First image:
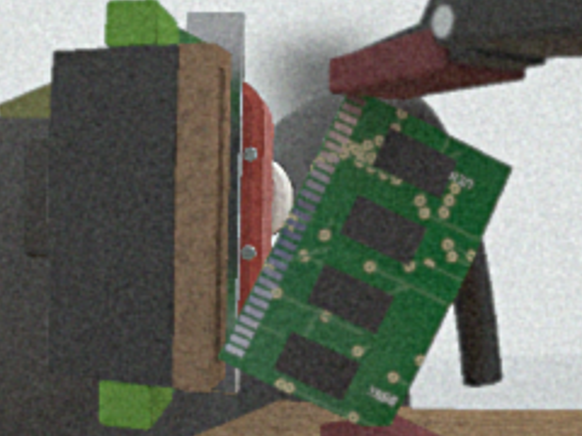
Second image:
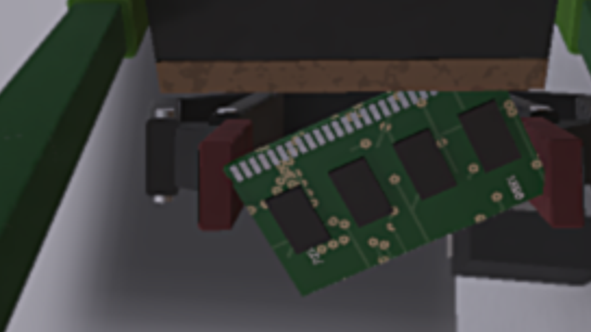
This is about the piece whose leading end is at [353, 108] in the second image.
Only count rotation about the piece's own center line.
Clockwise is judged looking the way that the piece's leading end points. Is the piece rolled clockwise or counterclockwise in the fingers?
clockwise
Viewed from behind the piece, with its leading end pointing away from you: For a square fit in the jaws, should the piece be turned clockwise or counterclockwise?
counterclockwise
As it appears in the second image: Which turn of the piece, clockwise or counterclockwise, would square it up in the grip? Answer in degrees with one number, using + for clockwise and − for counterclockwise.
4
